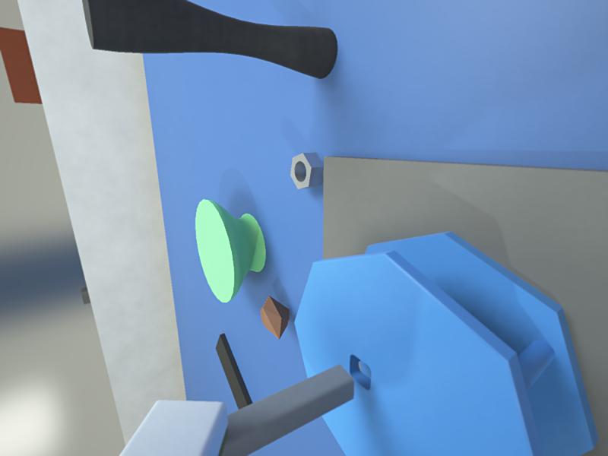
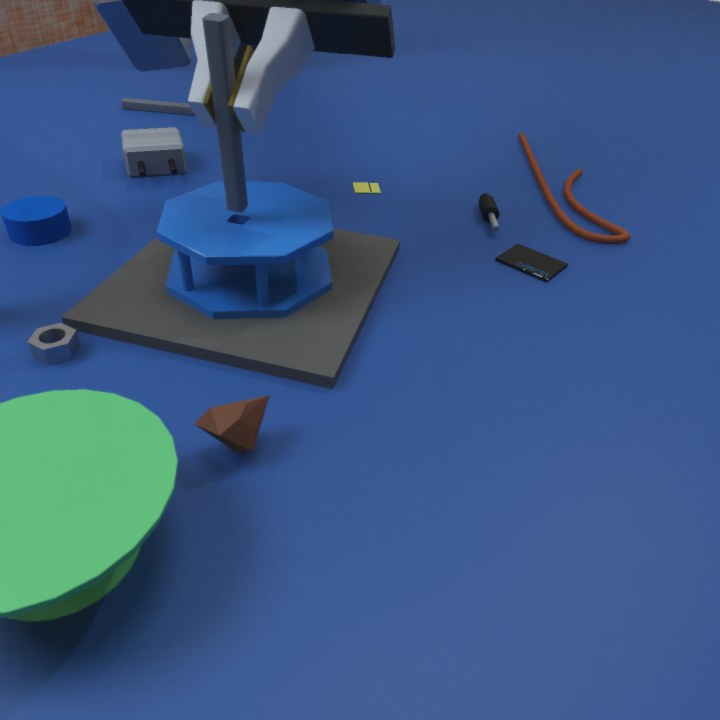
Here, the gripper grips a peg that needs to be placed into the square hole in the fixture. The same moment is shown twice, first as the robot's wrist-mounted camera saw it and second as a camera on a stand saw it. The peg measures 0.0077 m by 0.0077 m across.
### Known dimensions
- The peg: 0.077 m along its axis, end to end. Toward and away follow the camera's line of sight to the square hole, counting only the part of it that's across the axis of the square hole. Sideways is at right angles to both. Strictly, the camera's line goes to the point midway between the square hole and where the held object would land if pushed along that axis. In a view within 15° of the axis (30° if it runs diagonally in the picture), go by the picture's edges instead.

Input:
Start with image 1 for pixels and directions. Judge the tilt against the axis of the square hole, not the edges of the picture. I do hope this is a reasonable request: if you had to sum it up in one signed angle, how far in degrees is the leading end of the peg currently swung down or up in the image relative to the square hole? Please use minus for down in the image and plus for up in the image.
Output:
-5°
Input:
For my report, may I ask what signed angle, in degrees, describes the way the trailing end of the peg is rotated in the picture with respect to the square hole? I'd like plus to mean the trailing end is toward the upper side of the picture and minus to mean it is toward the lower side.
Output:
+5°
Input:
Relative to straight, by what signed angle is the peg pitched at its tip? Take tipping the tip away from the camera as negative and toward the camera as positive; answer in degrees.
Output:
+5°
